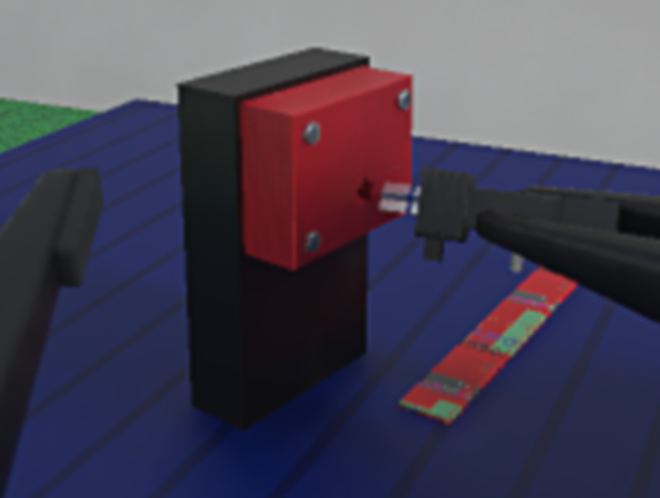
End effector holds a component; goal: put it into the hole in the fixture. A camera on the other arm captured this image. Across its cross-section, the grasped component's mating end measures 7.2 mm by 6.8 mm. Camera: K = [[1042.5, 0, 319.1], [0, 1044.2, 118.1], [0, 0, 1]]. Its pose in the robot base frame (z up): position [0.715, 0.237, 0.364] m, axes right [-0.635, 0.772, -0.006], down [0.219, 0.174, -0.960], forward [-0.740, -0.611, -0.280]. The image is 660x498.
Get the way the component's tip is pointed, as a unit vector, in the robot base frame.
[0.34, -0.94, 0.01]

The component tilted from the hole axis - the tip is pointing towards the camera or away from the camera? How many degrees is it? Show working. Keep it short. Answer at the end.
If it were straight, the component would be seen about 57° from end-on
It's seen about 75° from end-on
Its tail end leans 75 - 57 = 18° away from the camera, so its tip points towards the camera
So: towards, 18 degrees

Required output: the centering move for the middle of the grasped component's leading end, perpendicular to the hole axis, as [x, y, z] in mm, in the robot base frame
[2.9, 0.0, 1.6]

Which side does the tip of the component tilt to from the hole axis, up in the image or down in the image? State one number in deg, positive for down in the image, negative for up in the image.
8

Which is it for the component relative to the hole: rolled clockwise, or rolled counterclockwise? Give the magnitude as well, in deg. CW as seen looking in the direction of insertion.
Can't tell exactly from this view: somewhere between 47 degrees clockwise and 4 degrees clockwise. I'd look again from closer, or from another side.

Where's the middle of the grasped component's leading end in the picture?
(383, 197)

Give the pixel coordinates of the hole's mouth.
(365, 191)

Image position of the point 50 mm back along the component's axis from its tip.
(587, 223)

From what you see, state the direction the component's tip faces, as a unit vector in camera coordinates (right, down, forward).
[-0.94, -0.10, 0.32]

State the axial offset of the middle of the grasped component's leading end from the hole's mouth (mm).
3.6 mm

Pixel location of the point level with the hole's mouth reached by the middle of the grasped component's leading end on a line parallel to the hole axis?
(372, 194)
